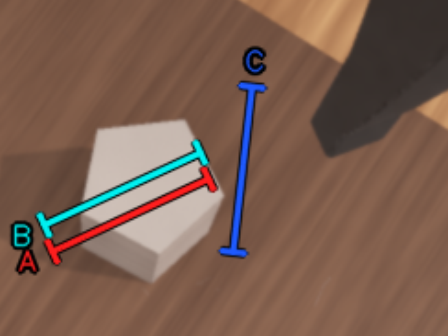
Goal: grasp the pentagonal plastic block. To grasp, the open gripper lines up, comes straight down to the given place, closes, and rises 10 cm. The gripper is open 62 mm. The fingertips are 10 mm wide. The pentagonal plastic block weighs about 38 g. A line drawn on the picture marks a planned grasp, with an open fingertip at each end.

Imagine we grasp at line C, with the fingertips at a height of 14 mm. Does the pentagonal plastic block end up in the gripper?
No
